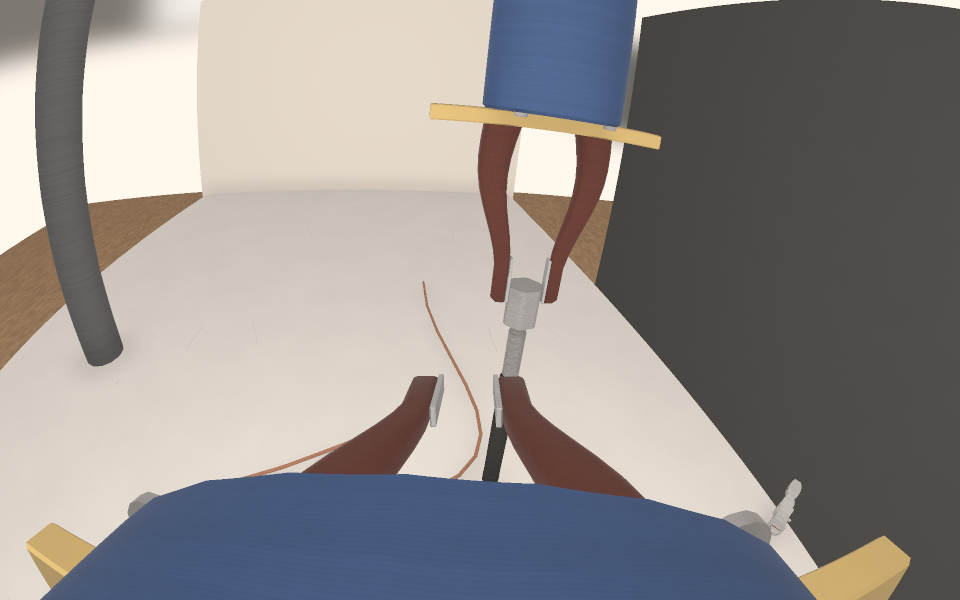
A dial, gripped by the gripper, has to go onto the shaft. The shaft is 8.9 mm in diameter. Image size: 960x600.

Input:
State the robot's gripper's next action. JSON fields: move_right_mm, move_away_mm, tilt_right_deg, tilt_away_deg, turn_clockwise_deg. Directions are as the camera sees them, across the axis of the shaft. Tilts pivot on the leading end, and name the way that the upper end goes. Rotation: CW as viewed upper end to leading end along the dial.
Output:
{"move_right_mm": 0.1, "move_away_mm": 0.0, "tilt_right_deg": 0, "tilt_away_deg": 0, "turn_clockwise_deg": 0}
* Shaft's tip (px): (518, 328)
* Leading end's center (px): (519, 322)
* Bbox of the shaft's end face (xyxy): [512, 325, 523, 331]
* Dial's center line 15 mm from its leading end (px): (523, 294)
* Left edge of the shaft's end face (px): (512, 327)
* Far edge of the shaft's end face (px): (518, 325)
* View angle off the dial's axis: 59.8°
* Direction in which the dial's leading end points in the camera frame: [-0.10, 0.88, 0.47]
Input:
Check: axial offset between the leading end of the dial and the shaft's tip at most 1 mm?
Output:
No
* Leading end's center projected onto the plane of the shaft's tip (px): (517, 328)
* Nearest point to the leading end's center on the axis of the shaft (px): (519, 322)
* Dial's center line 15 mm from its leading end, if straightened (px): (523, 294)
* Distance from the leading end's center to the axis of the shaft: 0.1 mm
